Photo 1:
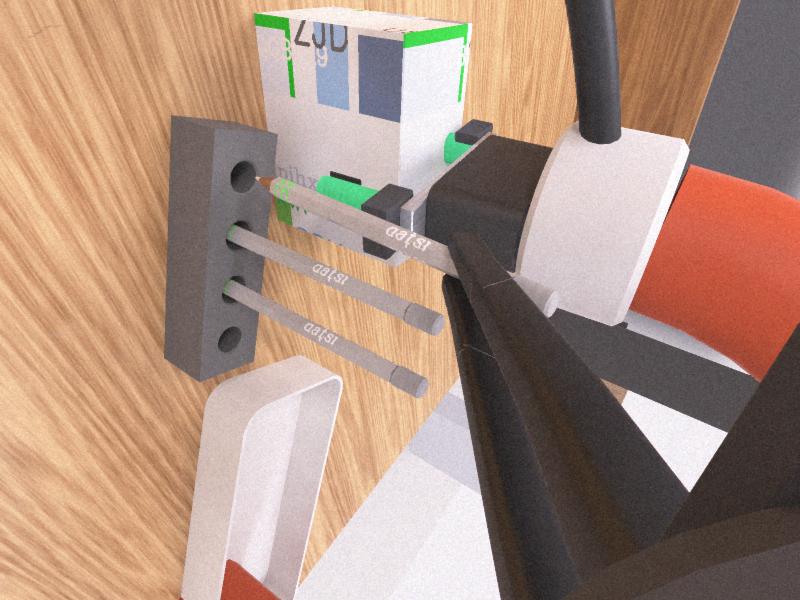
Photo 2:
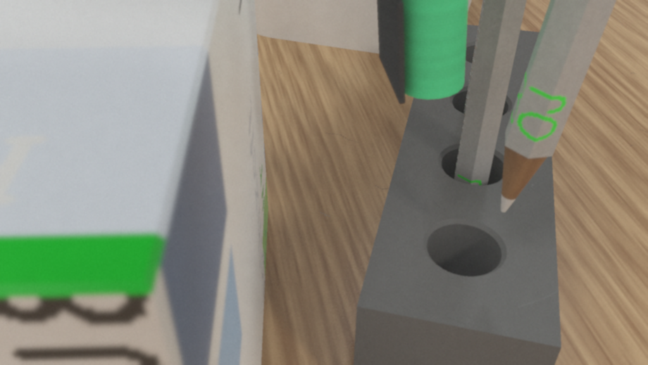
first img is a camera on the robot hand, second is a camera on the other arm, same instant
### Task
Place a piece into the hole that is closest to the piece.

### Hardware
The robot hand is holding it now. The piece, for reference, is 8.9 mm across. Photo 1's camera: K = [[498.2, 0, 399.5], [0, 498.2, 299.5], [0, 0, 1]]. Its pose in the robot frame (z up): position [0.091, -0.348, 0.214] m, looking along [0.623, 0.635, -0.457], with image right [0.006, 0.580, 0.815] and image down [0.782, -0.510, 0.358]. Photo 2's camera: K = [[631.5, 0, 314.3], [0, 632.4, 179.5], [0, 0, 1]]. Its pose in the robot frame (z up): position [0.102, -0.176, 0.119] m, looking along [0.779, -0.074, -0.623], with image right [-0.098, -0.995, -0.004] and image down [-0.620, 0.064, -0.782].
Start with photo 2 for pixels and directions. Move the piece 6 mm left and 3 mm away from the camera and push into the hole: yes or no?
No. Swing the piece's back end 5° left, pivoting on its leading end. Then make that move, and slide it straight in.
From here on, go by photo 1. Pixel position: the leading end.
[256, 177]
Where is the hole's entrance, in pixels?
[244, 177]
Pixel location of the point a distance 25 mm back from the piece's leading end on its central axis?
[292, 193]
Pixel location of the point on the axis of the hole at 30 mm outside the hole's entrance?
[291, 194]
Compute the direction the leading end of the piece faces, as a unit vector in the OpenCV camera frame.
[-0.76, -0.39, 0.53]
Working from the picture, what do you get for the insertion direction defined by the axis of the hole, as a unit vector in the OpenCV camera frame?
[-0.81, -0.36, 0.46]
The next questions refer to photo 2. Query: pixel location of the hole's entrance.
[464, 246]
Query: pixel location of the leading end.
[503, 210]
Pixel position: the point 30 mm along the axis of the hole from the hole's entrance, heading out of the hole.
[489, 119]
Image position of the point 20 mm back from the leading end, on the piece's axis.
[537, 118]
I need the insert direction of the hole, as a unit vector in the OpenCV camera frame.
[0.00, 0.78, 0.62]
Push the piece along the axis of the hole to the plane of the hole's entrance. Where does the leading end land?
[490, 262]
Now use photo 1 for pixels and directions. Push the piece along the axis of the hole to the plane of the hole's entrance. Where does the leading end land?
[235, 170]
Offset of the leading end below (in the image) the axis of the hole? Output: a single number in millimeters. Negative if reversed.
-2
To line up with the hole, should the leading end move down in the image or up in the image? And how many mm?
2 mm down
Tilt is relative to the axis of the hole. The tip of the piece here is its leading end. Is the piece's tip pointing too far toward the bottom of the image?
No
